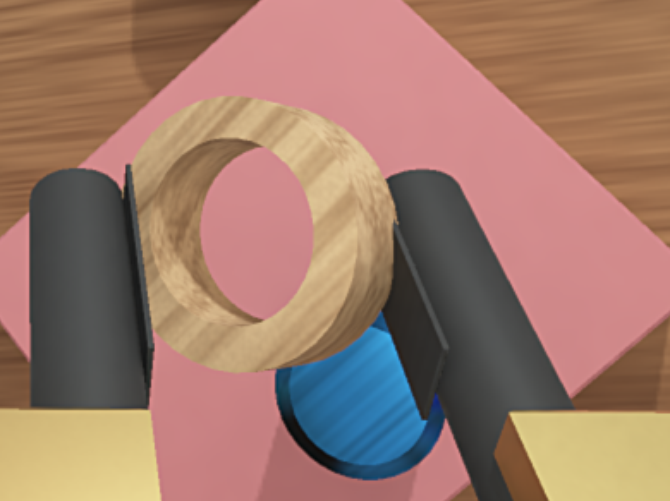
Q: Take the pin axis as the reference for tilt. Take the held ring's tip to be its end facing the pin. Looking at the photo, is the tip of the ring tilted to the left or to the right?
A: To the right.
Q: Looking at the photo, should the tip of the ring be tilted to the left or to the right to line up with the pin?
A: To the left.
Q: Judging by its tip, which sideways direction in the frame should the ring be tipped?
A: Left
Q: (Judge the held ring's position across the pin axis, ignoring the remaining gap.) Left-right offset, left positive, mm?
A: 8 mm
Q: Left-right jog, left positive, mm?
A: -8 mm
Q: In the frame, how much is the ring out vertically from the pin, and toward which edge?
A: 19 mm, toward the top edge
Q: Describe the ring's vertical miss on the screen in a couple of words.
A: Too far up
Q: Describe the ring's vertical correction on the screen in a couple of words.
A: Move it down
